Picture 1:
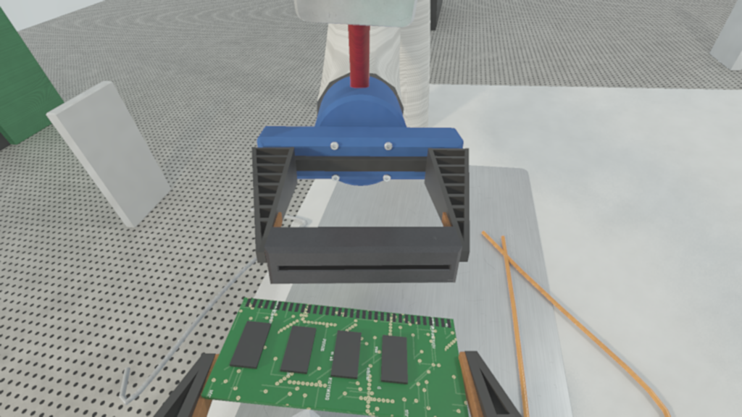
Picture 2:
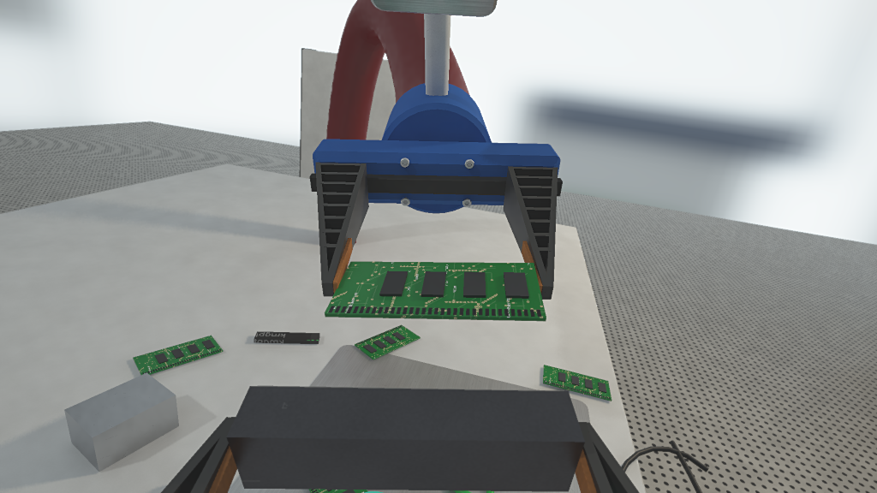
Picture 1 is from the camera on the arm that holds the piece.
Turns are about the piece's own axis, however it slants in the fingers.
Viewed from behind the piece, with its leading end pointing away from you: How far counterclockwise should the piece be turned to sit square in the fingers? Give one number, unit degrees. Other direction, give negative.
3

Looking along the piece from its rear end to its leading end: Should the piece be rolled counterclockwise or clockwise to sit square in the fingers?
counterclockwise

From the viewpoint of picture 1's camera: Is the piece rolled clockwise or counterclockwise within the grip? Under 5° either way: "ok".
ok

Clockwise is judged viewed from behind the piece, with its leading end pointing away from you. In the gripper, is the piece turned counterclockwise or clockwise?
clockwise
